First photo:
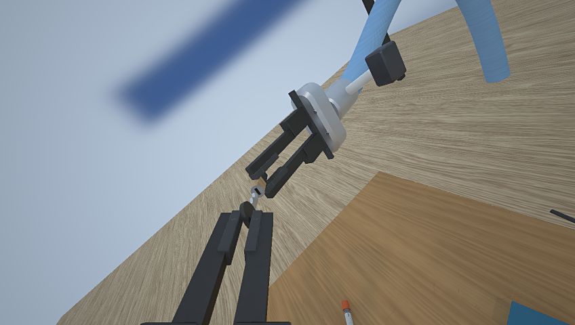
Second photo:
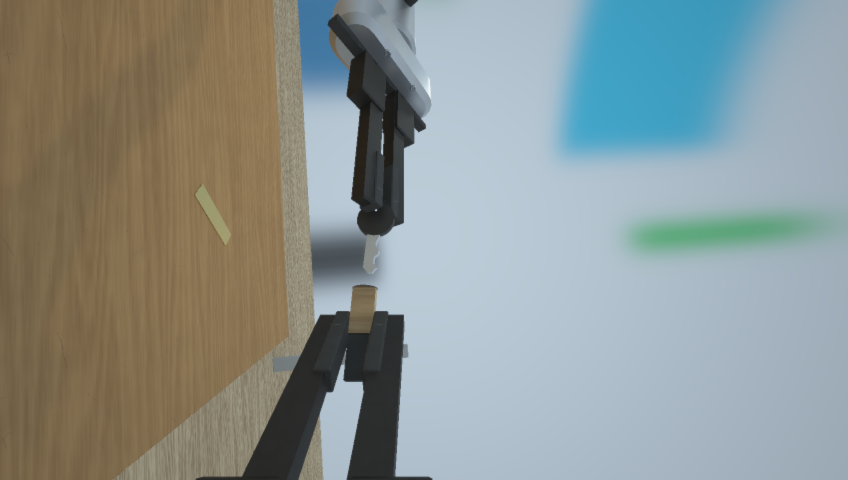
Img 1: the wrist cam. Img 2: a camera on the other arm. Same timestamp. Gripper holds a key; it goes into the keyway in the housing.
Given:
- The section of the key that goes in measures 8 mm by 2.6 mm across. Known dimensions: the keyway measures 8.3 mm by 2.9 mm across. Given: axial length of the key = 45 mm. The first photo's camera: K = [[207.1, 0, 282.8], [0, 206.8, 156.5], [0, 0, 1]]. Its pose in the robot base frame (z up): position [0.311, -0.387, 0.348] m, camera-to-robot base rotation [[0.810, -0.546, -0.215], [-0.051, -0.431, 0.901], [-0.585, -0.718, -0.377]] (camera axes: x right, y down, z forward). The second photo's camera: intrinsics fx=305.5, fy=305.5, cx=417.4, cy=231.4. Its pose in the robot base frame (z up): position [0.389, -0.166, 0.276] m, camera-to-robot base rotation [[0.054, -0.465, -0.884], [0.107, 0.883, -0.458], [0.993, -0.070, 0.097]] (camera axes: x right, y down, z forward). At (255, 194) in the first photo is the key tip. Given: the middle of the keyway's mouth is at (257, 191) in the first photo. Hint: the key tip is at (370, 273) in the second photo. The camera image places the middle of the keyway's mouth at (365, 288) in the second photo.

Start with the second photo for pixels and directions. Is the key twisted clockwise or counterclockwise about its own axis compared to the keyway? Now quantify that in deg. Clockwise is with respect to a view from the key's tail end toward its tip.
Can't tell exactly from this view: probably between 9° clockwise and 22° counterclockwise. I'd look again from closer, or from another side.
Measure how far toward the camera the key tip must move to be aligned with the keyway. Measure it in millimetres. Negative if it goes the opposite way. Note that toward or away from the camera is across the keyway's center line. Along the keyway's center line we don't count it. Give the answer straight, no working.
0
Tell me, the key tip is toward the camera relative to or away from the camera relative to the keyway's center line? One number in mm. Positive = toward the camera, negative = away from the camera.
0
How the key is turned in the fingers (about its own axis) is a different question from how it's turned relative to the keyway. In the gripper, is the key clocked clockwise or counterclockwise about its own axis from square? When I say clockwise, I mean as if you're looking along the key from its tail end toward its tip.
counterclockwise
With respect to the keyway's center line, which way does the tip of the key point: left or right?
left
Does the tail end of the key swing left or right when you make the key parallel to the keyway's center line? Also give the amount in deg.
left, 2°
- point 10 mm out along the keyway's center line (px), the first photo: (256, 196)
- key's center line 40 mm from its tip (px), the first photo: (248, 220)
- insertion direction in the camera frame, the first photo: [0.01, -0.35, 0.94]
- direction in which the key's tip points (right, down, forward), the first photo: [0.01, -0.31, 0.95]
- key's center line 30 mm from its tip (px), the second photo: (375, 224)
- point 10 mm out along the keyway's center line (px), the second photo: (366, 271)
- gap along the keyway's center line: 9 mm
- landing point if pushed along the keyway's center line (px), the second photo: (368, 288)
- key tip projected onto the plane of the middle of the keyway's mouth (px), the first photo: (256, 190)
